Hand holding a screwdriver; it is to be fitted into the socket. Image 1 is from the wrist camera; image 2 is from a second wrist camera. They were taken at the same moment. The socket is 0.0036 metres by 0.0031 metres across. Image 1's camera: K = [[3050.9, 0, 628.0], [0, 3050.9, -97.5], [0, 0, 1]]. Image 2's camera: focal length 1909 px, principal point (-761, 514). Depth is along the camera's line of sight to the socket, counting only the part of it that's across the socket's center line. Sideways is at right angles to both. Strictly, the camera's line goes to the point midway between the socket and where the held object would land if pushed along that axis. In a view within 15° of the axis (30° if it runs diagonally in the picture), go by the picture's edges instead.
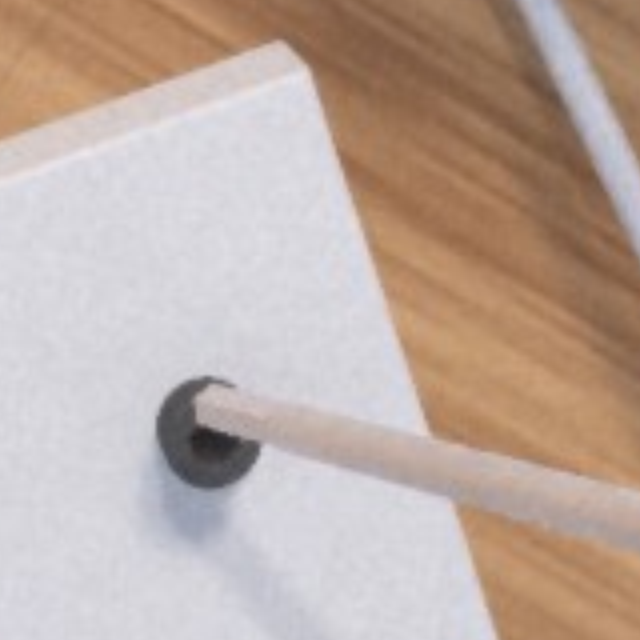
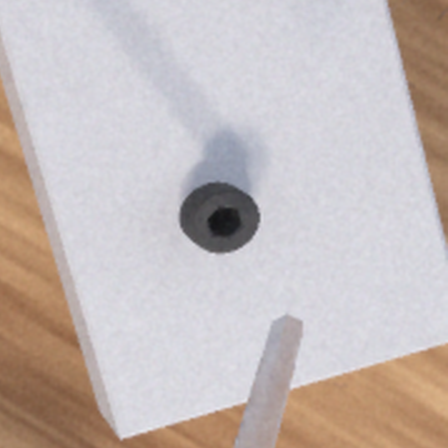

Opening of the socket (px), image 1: (213, 443)
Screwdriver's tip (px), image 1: (212, 406)
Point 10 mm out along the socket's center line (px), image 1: (235, 487)
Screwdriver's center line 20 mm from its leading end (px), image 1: (367, 448)
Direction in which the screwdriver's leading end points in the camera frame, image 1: [-0.58, 0.01, 0.81]
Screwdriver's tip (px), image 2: (287, 327)
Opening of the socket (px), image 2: (225, 222)
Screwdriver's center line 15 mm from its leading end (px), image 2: (271, 383)
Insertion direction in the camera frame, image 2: [0.21, -0.33, 0.92]
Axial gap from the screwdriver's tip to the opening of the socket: 16 mm
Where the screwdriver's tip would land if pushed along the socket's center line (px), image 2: (243, 292)
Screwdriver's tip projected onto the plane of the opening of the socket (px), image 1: (178, 339)
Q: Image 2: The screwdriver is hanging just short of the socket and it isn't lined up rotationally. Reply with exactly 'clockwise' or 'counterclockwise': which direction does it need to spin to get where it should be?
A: counterclockwise
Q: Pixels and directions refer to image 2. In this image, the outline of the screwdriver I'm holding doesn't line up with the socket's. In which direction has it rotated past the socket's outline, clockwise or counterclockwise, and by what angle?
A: Clockwise, 13.4°.
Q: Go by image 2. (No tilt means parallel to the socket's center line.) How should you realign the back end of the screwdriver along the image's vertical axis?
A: Tilt it up
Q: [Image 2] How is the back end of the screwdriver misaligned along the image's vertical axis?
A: Tilted down
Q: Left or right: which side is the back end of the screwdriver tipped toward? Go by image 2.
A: Left
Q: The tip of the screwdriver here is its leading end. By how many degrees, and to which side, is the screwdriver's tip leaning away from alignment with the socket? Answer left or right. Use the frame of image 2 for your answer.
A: 18.7 degrees, right
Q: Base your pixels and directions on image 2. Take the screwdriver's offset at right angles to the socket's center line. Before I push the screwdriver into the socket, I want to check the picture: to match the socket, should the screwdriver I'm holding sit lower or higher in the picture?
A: higher
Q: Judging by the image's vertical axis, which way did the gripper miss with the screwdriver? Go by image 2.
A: Down
